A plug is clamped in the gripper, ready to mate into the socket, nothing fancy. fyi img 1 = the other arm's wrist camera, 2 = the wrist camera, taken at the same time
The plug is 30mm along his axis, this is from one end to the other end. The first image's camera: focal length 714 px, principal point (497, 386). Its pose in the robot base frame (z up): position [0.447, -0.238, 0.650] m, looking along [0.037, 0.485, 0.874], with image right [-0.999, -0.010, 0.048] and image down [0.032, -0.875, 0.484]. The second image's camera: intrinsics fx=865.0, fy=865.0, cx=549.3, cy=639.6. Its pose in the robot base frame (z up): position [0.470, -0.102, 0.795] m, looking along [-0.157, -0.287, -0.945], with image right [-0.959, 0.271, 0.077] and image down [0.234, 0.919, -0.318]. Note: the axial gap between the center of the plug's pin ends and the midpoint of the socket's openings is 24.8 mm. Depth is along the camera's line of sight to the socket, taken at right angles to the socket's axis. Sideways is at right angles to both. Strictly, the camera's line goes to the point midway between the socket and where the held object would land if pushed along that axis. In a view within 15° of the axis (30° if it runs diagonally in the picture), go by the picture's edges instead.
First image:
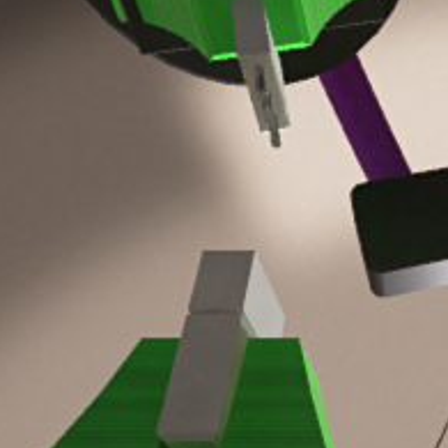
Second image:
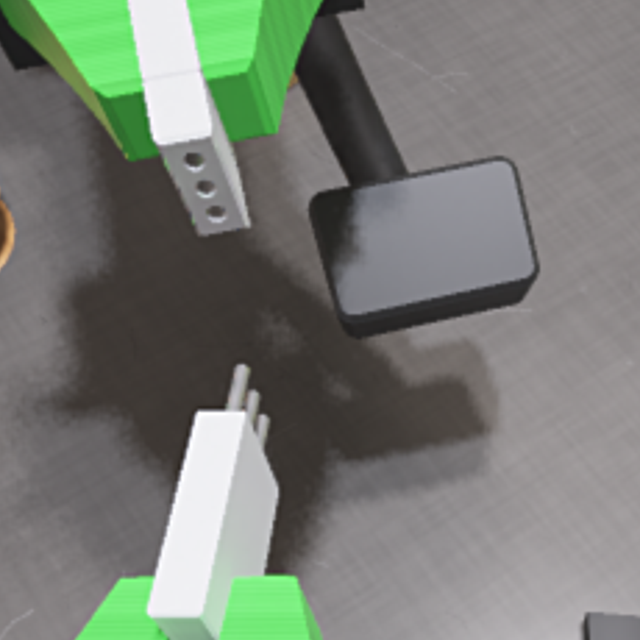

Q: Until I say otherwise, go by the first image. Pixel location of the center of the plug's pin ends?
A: (269, 120)

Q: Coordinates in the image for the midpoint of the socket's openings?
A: (246, 283)

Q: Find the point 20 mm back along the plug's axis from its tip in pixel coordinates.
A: (260, 56)

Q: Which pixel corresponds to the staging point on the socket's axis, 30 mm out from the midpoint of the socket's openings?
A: (281, 116)

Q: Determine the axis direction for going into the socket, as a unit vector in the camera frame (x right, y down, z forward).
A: [0.01, 0.87, -0.50]

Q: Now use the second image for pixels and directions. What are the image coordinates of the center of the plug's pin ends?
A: (253, 395)

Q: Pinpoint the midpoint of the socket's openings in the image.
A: (205, 188)

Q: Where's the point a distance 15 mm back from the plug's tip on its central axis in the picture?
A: (228, 509)

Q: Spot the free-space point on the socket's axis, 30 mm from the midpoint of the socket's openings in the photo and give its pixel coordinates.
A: (251, 417)

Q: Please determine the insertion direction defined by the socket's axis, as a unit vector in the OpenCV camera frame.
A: [-0.27, -0.91, 0.30]

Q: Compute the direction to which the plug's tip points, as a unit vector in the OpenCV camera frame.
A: [-0.01, -0.87, 0.49]

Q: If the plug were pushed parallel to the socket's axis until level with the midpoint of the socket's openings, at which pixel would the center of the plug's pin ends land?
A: (216, 214)

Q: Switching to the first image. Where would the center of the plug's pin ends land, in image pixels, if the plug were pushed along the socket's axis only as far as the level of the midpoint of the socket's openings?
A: (237, 264)

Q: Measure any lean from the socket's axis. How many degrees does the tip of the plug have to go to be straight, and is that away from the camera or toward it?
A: 16°, away from the camera

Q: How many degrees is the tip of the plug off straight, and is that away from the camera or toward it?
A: 16°, toward the camera

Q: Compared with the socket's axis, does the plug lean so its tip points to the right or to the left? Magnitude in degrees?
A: 9 degrees right

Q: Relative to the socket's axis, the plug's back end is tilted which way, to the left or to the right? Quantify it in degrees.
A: 9 degrees left

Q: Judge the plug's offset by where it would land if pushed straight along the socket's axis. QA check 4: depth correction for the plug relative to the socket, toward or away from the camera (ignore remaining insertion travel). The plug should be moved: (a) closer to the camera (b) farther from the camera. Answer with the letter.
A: b

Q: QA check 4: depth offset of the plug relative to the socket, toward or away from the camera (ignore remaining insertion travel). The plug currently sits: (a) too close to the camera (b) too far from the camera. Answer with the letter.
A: a

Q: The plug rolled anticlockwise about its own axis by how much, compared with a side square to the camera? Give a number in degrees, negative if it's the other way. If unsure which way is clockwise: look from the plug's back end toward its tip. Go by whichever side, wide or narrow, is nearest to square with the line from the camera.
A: -8
